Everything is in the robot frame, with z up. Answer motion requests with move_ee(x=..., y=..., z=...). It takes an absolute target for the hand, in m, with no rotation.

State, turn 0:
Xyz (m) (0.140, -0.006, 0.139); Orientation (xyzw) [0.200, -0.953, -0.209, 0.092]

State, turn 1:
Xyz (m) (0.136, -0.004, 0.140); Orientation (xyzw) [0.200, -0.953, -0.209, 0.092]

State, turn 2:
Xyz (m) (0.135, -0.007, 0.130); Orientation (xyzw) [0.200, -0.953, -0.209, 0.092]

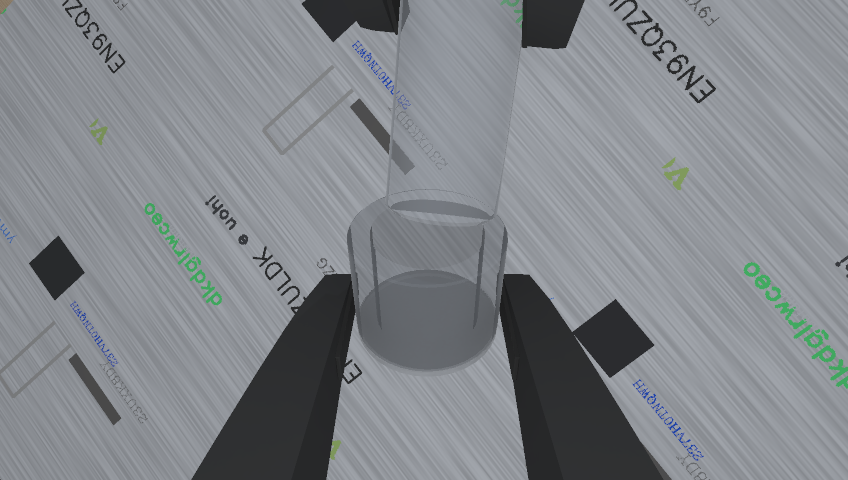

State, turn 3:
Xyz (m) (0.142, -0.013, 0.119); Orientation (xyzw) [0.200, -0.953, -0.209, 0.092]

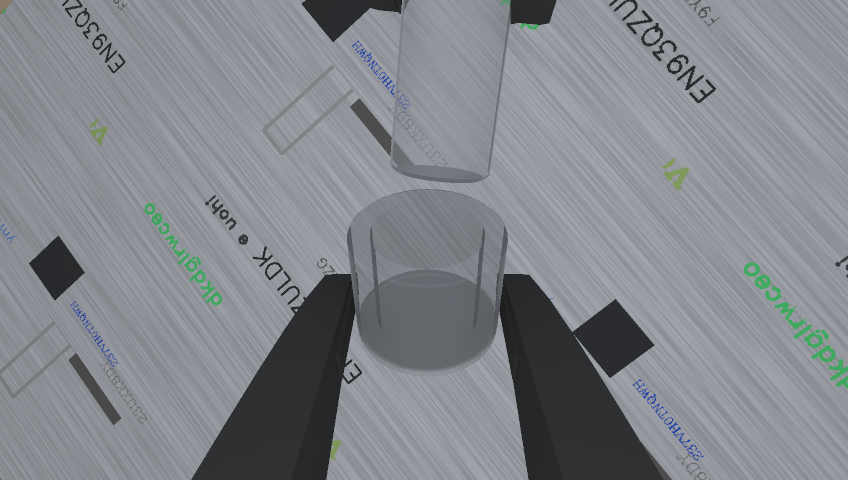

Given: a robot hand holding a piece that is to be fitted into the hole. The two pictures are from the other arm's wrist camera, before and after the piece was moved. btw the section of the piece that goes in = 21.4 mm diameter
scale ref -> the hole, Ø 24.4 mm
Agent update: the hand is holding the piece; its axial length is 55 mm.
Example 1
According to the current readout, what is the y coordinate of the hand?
-0.013 m
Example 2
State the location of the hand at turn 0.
(0.140, -0.006, 0.139)
